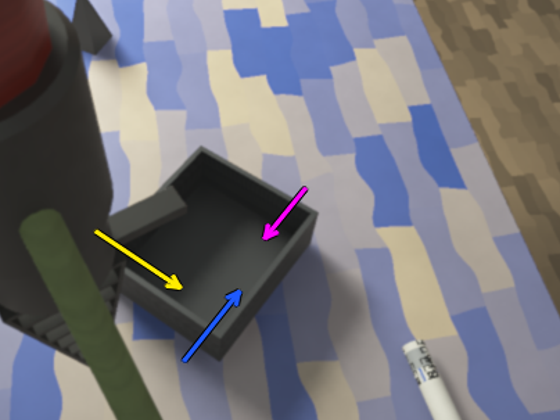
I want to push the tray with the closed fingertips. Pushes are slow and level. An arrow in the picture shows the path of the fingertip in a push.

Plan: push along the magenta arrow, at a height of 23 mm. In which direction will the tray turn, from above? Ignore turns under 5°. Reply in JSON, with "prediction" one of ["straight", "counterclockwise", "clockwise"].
{"prediction": "clockwise"}
